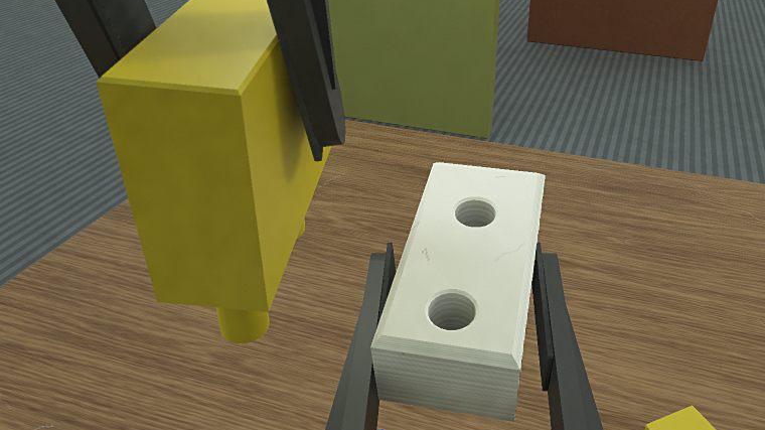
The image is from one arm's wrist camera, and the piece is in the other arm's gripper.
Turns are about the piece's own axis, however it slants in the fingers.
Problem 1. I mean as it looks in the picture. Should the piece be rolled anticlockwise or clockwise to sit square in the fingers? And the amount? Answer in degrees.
7.2 degrees anticlockwise
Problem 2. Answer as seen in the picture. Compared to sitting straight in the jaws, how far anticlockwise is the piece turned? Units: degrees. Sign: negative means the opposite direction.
-7.2
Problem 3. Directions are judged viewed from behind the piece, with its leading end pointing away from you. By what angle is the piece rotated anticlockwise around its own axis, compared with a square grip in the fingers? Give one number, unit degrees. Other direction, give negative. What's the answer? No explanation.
-7.2
